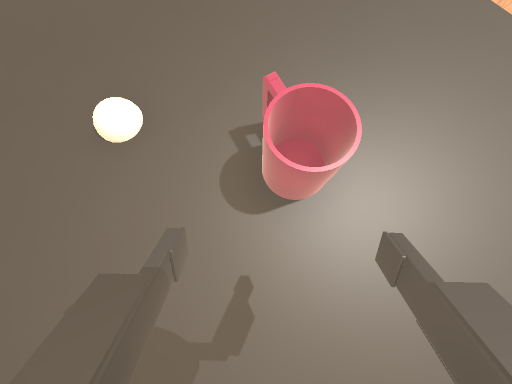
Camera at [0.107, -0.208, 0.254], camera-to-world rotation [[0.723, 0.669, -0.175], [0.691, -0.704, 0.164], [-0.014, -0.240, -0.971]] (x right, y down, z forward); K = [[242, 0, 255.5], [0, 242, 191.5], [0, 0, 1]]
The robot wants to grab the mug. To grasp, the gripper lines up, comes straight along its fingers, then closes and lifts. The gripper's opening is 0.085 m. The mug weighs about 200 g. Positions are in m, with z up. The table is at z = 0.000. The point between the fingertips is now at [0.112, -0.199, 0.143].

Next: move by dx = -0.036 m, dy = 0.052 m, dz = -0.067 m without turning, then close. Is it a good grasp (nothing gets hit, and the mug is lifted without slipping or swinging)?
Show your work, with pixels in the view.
Open fingertips: [230, 163] and [340, 164]
Their height above the table: 0.076 m
Way in: a finger hits the mug at [346, 160].
Answer: No.
